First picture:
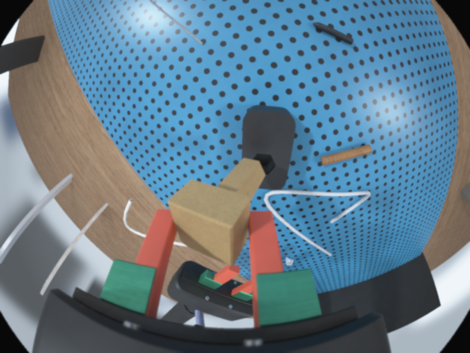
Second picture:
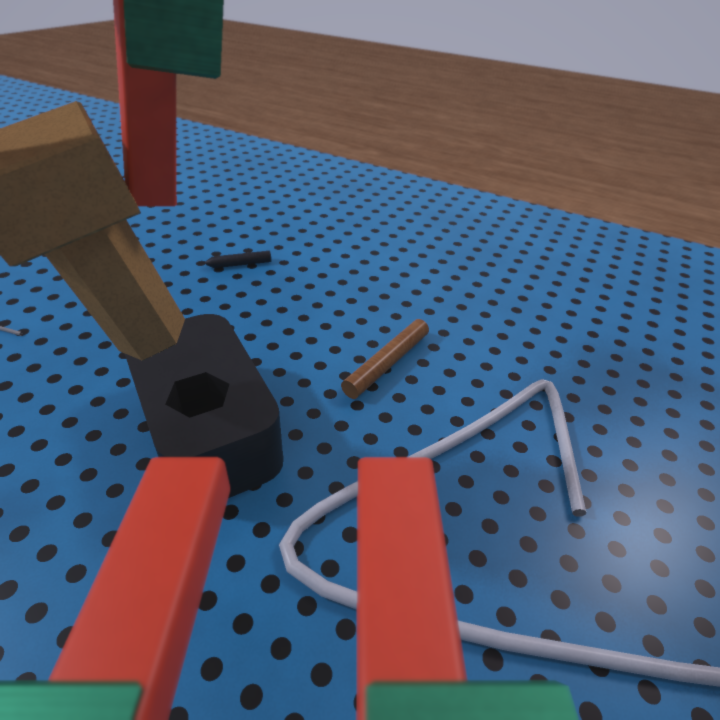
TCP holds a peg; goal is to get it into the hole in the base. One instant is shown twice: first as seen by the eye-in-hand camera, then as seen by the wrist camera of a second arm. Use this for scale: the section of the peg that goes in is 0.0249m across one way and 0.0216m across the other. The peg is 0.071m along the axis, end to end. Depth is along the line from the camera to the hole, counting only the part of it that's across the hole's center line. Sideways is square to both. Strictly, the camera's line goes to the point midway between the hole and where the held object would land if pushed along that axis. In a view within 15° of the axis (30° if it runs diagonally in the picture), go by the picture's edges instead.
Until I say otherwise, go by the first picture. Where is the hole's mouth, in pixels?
[262, 164]
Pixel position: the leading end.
[250, 171]
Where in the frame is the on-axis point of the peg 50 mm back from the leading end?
[220, 211]
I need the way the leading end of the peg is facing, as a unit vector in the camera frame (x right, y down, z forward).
[0.42, -0.50, 0.76]
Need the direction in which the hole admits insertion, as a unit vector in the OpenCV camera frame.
[0.18, -0.55, 0.81]
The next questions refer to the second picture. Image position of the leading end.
[153, 336]
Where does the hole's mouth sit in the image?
[198, 393]
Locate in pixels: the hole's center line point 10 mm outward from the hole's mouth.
[193, 375]
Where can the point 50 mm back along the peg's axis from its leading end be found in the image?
[70, 212]
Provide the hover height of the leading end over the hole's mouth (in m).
0.0267 m
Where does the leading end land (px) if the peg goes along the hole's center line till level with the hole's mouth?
[168, 389]
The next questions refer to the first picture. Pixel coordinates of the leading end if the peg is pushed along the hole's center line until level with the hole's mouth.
[253, 156]
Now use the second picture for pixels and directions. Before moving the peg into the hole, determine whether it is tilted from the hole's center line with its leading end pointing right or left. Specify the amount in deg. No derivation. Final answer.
right, 14°
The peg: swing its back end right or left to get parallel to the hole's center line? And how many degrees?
right, 14°
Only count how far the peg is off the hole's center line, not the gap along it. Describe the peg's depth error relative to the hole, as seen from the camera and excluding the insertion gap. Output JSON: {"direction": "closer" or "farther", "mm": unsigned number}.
{"direction": "farther", "mm": 6.5}
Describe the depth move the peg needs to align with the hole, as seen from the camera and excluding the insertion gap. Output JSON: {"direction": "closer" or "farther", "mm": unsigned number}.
{"direction": "closer", "mm": 6.5}
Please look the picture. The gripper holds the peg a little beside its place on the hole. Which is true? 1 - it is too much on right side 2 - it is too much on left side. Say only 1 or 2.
2
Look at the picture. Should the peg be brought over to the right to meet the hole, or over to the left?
right
